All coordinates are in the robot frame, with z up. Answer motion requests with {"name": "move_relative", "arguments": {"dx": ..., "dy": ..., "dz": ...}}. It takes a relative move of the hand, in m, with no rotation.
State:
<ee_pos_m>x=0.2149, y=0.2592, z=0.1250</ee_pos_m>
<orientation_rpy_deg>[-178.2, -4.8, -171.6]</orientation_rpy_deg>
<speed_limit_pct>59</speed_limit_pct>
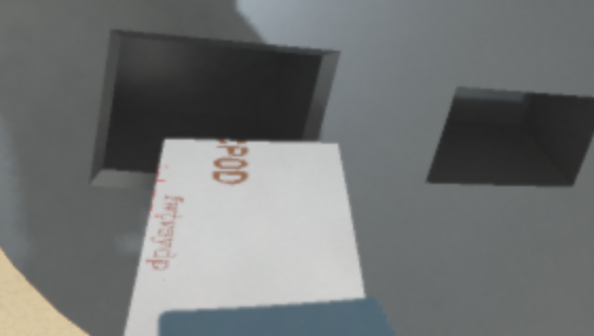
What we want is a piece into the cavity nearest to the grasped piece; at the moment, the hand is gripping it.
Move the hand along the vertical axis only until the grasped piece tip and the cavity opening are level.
{"name": "move_relative", "arguments": {"dx": 0.0000, "dy": 0.0000, "dz": -0.0047}}
